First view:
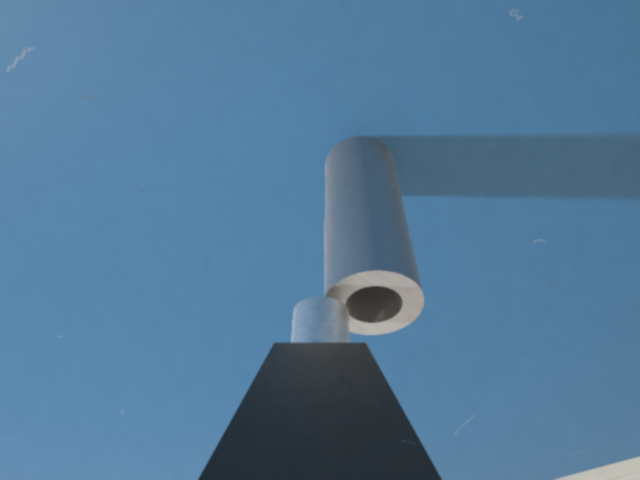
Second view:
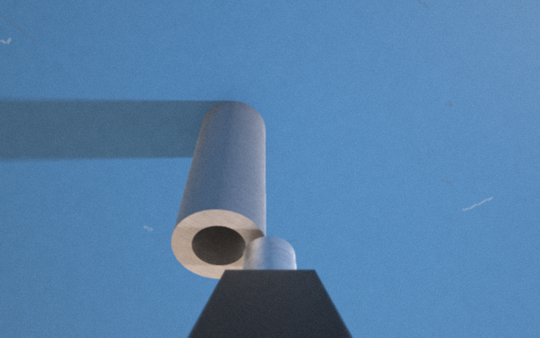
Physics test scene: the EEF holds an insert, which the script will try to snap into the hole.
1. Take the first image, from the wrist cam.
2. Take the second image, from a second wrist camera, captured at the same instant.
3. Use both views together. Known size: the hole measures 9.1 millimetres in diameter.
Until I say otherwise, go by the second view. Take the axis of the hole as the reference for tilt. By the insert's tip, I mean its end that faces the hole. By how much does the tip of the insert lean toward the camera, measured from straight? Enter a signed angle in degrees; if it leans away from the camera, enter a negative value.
-4°

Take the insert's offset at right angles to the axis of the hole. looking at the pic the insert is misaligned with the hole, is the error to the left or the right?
to the right
